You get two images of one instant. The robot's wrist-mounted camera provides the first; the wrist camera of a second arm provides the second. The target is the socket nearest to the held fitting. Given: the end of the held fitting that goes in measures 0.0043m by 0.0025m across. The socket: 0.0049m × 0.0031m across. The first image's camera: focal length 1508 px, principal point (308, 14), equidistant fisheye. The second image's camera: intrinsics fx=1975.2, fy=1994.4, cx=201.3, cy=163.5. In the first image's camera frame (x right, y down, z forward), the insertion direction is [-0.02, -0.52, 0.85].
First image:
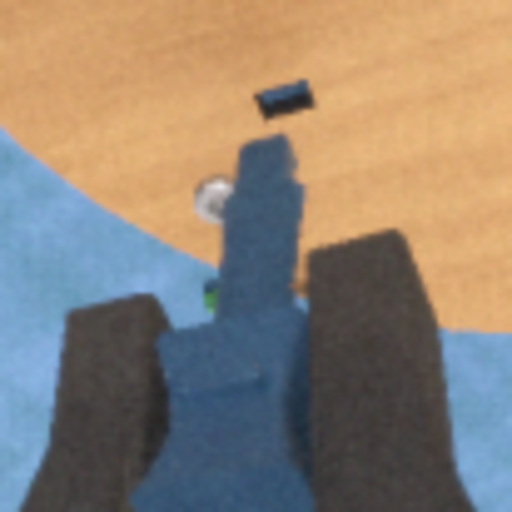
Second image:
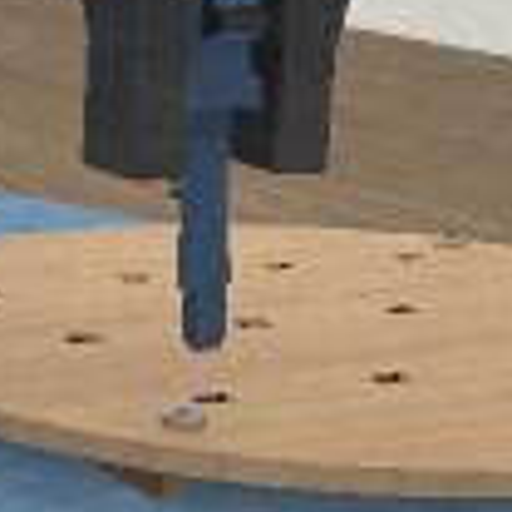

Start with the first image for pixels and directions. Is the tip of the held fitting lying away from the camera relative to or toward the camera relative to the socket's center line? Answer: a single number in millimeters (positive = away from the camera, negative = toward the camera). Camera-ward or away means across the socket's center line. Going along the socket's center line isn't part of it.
0.5
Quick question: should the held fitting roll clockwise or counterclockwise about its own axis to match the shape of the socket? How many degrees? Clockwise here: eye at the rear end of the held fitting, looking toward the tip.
Hard to tell from this view: probably between 18 degrees clockwise and 11 degrees counterclockwise. I'd look again from closer, or from another side.
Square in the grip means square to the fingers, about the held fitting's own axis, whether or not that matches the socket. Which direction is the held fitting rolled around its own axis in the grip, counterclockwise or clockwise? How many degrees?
Unclear from this view: somewhere between 22 degrees clockwise and 7 degrees counterclockwise. A closer look or another angle would help.
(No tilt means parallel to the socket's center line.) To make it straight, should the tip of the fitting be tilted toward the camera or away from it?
The tip should be tilted 2° toward the camera.
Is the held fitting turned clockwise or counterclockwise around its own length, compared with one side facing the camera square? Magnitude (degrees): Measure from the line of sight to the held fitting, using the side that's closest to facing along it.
Hard to tell from this view: probably between 0 degrees and 29 degrees counterclockwise. I'd look again from closer, or from another side.
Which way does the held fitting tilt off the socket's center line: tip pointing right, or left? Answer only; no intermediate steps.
Right
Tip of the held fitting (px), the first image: (269, 144)
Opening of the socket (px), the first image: (284, 100)
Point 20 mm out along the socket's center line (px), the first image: (286, 251)
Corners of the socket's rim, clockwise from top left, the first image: (252, 93), (306, 78), (317, 106), (264, 121)
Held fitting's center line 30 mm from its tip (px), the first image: (246, 398)
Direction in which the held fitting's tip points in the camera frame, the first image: [0.03, -0.50, 0.86]
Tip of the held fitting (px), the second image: (204, 349)
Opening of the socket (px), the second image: (211, 398)
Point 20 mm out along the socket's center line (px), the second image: (221, 220)
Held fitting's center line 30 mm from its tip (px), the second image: (203, 77)
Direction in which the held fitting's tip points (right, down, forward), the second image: [0.00, 0.99, 0.13]
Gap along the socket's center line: 5.7 mm
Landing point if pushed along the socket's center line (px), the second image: (201, 400)
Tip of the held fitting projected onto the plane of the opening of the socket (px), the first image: (269, 105)
